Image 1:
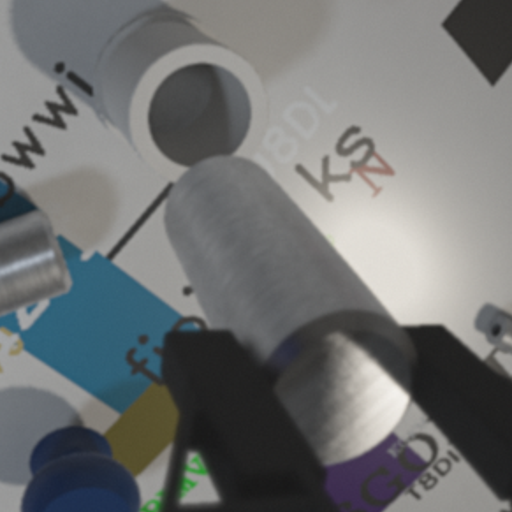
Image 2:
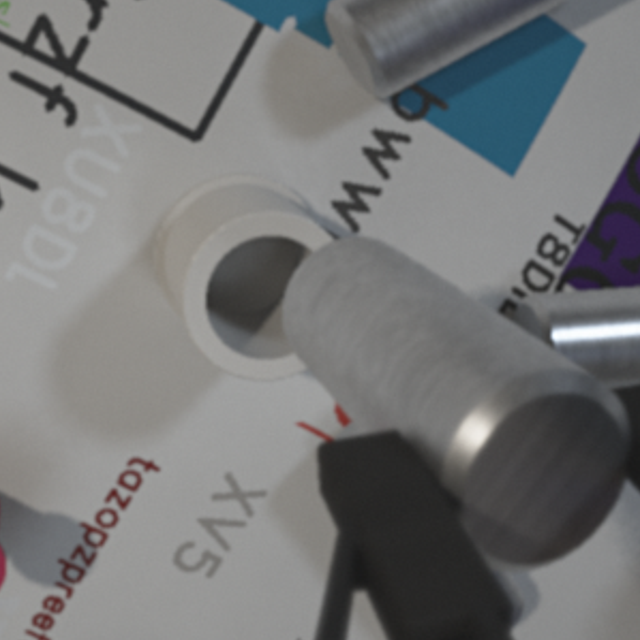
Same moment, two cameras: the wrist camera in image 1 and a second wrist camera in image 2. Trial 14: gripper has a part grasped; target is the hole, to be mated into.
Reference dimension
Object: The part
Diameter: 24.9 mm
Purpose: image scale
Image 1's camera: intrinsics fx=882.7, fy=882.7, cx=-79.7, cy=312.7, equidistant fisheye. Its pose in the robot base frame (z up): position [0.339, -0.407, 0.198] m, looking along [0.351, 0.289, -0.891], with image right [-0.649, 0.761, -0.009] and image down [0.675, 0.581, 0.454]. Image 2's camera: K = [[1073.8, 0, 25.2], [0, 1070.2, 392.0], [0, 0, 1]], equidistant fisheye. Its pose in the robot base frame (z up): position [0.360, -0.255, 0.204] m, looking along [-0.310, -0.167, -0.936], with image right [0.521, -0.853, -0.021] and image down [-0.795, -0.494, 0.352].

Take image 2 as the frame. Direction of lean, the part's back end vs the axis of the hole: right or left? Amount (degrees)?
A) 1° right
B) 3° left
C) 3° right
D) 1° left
C
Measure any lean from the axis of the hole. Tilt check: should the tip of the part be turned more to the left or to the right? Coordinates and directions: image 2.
right
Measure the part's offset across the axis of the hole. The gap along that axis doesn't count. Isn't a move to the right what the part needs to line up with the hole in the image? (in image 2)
No
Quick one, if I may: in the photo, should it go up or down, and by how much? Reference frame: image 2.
Down, 10.3 mm
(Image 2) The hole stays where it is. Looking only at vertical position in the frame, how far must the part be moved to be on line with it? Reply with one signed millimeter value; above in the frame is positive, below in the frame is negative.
-10.3 mm
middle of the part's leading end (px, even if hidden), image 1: (221, 210)
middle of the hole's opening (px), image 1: (200, 116)
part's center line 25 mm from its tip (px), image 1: (254, 260)
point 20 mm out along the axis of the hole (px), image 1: (225, 138)
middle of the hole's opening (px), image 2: (269, 298)
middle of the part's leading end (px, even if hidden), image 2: (349, 306)
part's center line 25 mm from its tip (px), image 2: (402, 351)
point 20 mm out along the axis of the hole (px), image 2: (289, 327)
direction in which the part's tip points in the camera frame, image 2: [-0.04, -0.34, 0.94]
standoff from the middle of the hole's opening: 41.1 mm
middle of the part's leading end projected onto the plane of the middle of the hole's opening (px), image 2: (296, 250)
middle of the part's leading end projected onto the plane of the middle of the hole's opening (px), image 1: (171, 152)
